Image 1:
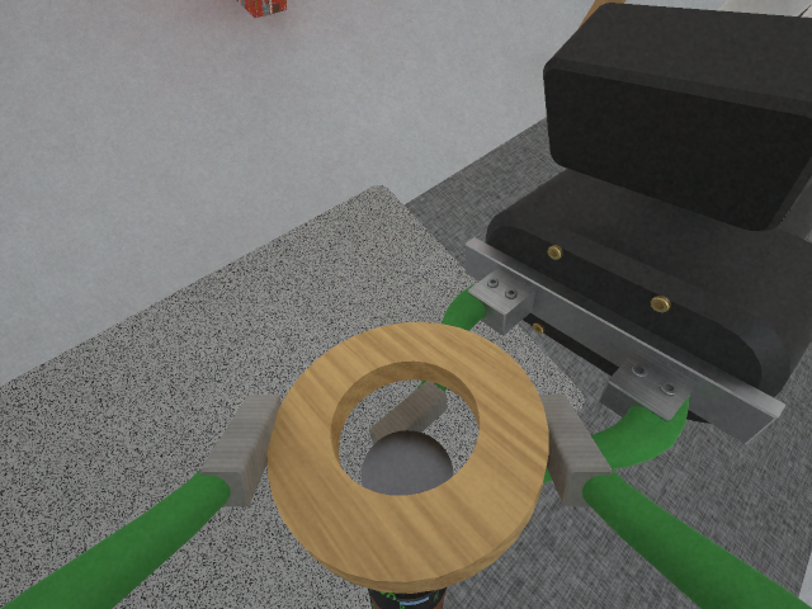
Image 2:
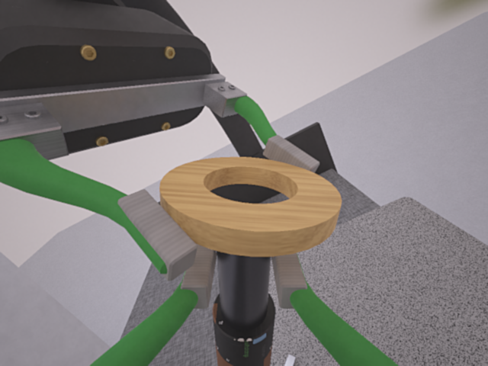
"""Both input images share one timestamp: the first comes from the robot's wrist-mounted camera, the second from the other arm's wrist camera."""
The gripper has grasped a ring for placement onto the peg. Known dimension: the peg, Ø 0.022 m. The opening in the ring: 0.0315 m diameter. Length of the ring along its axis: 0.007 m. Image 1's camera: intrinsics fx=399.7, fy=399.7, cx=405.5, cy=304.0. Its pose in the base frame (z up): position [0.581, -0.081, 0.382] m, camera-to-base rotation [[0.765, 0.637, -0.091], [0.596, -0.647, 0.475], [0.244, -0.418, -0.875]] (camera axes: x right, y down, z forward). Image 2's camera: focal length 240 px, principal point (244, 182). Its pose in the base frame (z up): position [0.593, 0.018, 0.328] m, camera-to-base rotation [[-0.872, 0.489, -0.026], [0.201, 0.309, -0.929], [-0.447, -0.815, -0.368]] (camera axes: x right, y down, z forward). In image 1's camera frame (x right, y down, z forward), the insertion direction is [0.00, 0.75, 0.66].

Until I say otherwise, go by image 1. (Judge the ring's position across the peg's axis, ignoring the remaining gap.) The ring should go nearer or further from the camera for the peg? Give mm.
Nearer, 2.4 mm.

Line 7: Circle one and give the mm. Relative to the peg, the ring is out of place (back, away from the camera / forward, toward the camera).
Back, away from the camera, 2.4 mm

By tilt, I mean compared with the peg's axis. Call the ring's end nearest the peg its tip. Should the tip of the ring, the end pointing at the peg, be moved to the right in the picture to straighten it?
No
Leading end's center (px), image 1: (408, 437)
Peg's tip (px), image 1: (407, 471)
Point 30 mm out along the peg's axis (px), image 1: (407, 396)
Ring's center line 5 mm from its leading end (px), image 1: (405, 425)
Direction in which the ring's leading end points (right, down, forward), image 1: [0.13, 0.74, 0.66]
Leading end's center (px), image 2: (248, 201)
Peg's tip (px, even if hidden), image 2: (243, 224)
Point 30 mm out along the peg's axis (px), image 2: (243, 149)
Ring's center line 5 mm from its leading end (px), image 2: (250, 188)
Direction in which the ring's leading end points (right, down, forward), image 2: [-0.08, 0.92, 0.38]
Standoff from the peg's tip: 0.0114 m
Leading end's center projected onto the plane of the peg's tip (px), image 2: (248, 227)
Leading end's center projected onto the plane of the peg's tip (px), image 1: (408, 462)
